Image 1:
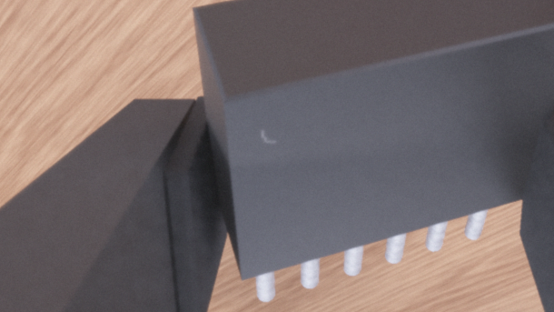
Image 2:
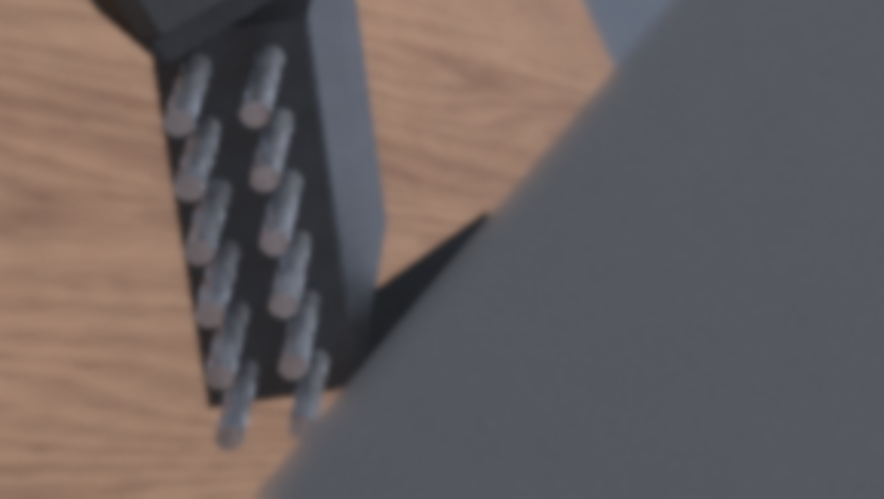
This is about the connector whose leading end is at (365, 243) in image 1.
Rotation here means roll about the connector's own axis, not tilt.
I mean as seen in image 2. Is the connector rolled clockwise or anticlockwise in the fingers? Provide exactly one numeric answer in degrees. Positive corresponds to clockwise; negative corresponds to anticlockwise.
20
